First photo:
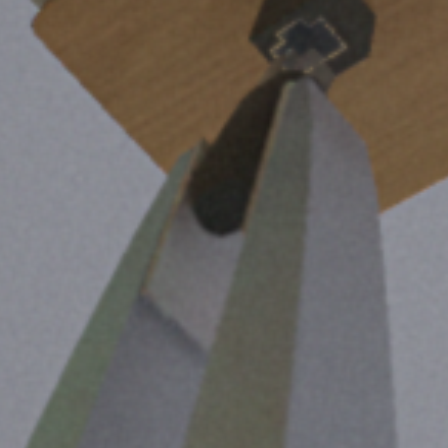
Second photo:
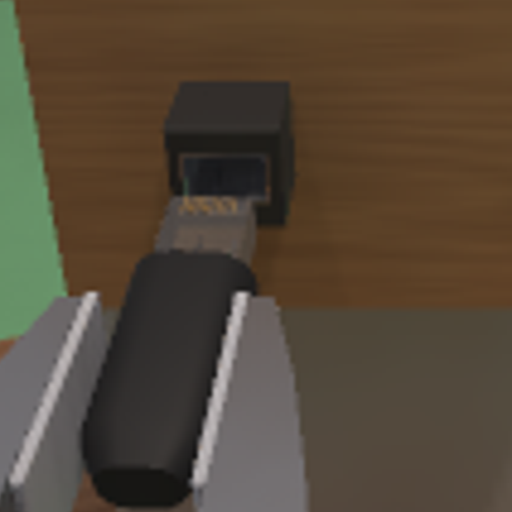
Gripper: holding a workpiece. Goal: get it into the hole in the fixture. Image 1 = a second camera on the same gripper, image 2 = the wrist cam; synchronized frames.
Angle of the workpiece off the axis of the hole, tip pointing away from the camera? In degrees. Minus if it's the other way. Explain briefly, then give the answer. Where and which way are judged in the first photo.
If it were straight, the workpiece would be seen about 31° from end-on
It's seen about 24° from end-on
Its tail end leans 31 - 24 = 7° toward the camera, so its tip points away from the camera
Answer: 7
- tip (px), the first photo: (300, 77)
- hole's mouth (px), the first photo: (308, 48)
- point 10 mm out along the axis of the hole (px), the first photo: (300, 74)
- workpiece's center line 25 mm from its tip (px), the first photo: (270, 131)
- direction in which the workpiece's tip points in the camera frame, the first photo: [0.05, -0.43, 0.90]
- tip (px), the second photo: (215, 214)
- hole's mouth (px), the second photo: (225, 179)
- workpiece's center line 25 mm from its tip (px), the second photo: (182, 330)
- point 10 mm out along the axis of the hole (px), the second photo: (216, 210)
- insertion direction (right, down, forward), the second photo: [0.00, -0.57, 0.82]
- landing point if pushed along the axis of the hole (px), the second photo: (225, 179)
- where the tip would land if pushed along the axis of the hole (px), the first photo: (308, 48)

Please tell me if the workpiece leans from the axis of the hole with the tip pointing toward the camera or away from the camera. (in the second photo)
toward
